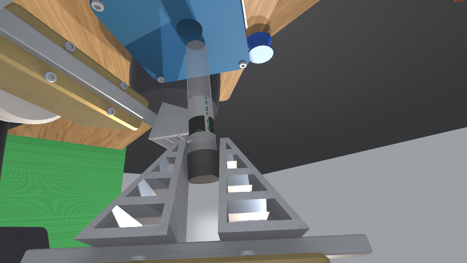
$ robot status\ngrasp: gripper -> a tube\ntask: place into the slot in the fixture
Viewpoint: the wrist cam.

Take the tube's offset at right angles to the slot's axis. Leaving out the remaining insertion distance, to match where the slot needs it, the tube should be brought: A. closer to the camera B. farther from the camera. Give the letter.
A

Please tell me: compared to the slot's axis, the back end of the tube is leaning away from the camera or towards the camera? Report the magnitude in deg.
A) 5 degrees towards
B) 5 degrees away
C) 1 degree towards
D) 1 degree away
A

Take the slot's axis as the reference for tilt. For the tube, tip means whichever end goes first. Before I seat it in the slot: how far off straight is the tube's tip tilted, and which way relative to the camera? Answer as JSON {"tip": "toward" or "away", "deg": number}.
{"tip": "away", "deg": 5}

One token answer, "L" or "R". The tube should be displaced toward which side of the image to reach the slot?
L

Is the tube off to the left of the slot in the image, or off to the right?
It's off to the right.

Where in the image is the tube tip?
x=196, y=47

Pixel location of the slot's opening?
x=189, y=29

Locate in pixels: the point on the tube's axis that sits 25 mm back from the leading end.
x=198, y=79

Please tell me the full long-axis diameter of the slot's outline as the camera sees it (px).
27

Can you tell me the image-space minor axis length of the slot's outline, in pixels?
21

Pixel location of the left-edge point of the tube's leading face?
x=186, y=47

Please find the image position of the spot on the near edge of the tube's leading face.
x=196, y=40

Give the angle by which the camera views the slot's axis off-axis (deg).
43

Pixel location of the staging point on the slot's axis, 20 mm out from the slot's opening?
x=189, y=57

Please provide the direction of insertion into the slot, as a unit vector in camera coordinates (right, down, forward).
[-0.07, -0.93, 0.37]

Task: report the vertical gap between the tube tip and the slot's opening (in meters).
0.0016

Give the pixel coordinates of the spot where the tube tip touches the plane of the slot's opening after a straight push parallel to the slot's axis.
x=196, y=45

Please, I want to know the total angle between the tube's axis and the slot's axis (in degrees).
5
